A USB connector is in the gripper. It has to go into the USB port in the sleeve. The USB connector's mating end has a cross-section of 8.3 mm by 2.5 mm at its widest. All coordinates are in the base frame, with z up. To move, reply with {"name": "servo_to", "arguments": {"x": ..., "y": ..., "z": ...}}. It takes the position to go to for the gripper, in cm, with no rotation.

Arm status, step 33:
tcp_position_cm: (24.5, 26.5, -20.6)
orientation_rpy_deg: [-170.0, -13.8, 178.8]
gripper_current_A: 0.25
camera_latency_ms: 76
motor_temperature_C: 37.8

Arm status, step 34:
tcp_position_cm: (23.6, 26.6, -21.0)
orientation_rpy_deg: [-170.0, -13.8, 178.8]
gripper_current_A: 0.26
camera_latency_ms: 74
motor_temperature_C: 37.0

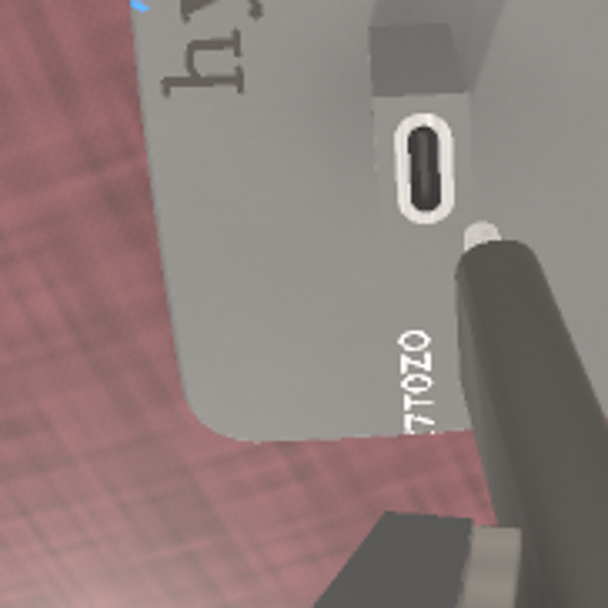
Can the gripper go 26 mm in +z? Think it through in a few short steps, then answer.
Now at (23.6, 26.6, -21.0)
Move by (0.0, 0.0, 2.6)
x: 23.6 + 0.0 = 23.6
y: 26.6 + 0.0 = 26.6
z: -21.0 + 2.6 = -18.4
=> {"name": "servo_to", "arguments": {"x": 23.6, "y": 26.6, "z": -18.4}}
